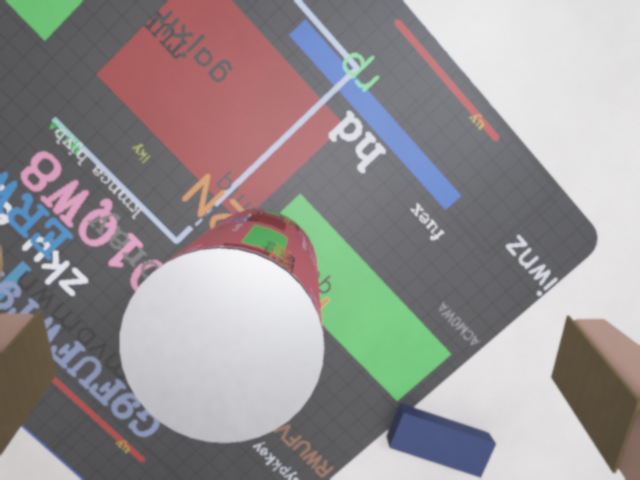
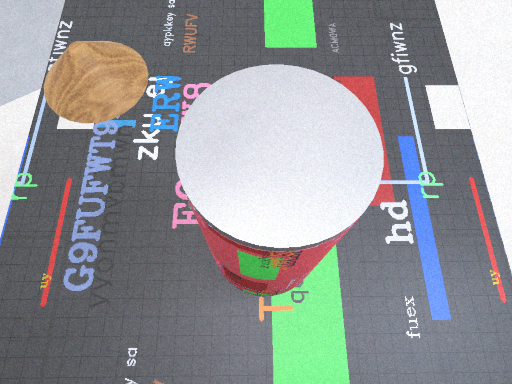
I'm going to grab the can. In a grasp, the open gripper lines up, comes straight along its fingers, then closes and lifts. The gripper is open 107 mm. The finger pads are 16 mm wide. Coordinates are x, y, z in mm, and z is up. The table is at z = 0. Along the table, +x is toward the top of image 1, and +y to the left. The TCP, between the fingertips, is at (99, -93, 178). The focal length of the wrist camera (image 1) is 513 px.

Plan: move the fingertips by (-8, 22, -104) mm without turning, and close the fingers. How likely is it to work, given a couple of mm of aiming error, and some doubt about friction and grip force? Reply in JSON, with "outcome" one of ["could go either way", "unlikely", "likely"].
{"outcome": "likely"}
